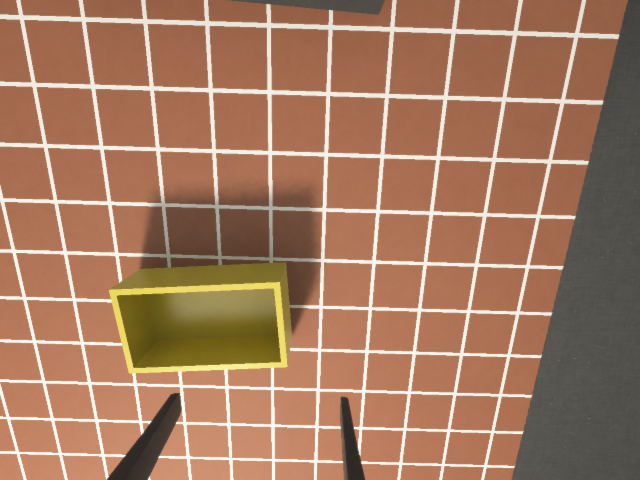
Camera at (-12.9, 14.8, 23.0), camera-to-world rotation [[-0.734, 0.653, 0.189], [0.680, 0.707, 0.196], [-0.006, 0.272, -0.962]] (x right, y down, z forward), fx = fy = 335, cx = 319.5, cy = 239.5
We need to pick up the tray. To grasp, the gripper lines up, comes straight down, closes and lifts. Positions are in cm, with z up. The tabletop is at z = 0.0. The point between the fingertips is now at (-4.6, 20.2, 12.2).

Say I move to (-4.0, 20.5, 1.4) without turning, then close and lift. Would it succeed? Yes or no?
Yes

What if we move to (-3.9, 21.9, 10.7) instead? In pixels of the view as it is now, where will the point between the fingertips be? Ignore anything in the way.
(281, 409)

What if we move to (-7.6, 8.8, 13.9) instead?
(11, 113)

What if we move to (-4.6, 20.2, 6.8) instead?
(278, 329)
